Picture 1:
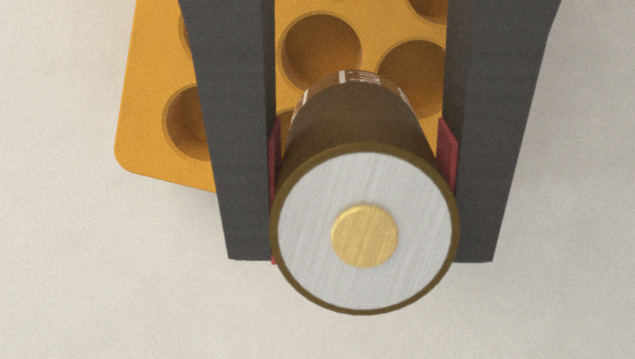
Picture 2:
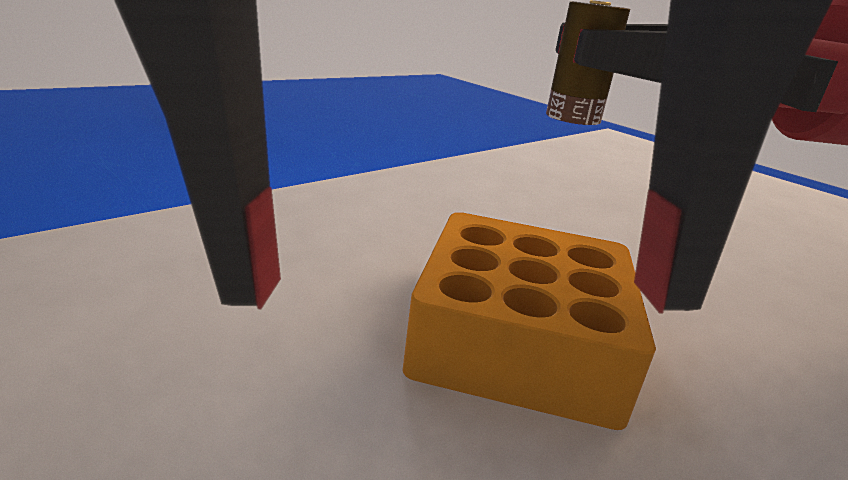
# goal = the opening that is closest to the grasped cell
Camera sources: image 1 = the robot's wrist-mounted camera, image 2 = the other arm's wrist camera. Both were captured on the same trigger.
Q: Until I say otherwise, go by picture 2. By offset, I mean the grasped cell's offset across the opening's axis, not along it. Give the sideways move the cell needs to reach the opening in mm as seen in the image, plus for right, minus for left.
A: -2.0 mm
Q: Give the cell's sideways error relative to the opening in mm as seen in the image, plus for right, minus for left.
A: +2.0 mm
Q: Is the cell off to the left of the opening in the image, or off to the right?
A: It's off to the right.
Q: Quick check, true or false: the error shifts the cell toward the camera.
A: True
